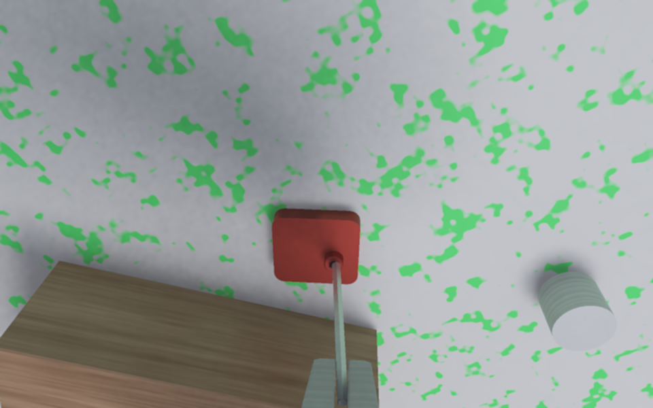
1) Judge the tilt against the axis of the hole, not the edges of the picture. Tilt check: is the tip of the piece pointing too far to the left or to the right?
left
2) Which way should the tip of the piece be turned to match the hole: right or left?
Right
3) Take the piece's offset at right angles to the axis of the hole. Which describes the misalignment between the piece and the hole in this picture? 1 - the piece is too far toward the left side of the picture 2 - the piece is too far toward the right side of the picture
2
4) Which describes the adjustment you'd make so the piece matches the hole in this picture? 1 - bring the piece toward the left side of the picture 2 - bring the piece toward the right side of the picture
1
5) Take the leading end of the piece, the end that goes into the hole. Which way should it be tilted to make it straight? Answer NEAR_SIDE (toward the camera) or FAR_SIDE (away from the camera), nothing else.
NEAR_SIDE
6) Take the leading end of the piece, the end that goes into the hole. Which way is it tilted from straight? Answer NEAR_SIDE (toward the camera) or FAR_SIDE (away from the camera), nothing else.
FAR_SIDE
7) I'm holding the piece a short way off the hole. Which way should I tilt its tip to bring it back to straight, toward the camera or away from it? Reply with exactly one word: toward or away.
toward
